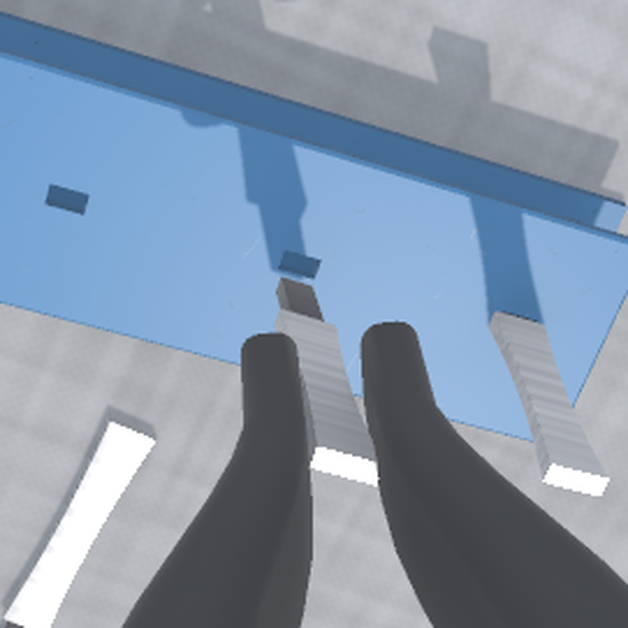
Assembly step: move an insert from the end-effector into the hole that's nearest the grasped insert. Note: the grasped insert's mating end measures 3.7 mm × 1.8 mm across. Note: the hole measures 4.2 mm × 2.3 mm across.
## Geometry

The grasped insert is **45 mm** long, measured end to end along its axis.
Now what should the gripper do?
Tilt the insert's back end 3° left and 5° away from the camera, pivoting on its leading end. Shift the insert 1.0 mm right and 1.6 mm towards the camera. Then slide it straight in.
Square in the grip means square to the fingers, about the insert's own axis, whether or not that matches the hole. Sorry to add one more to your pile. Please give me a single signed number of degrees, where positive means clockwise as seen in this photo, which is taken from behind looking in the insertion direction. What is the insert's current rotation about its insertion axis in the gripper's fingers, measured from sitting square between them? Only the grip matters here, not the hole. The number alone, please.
24
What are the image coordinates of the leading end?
(294, 288)
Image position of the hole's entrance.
(299, 264)
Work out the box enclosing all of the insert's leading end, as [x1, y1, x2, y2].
[275, 276, 312, 300]
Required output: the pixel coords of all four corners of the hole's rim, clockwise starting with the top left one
(284, 250), (321, 260), (314, 279), (278, 269)
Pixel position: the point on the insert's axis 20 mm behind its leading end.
(314, 358)
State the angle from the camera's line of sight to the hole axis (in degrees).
25
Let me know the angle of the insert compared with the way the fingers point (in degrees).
4
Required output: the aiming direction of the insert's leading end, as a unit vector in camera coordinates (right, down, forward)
[-0.12, -0.52, 0.85]
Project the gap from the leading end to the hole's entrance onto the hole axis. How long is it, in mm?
2.2 mm
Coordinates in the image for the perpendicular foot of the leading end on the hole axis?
(301, 273)
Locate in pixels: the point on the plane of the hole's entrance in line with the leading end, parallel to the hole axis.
(292, 279)
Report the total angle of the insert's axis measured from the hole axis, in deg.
6
